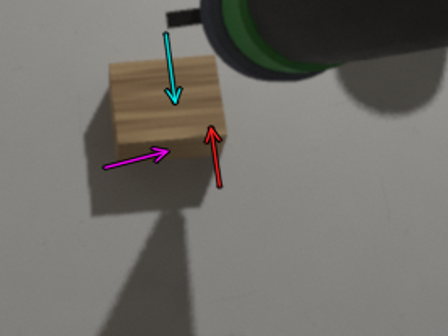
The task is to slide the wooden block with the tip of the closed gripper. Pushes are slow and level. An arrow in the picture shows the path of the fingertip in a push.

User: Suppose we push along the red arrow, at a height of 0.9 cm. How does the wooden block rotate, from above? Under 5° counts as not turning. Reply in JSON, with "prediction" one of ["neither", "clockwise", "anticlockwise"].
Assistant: {"prediction": "anticlockwise"}

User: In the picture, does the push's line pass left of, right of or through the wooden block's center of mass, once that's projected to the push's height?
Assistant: Right of it

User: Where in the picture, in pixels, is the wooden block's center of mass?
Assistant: (165, 109)

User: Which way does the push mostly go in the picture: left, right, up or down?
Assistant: up
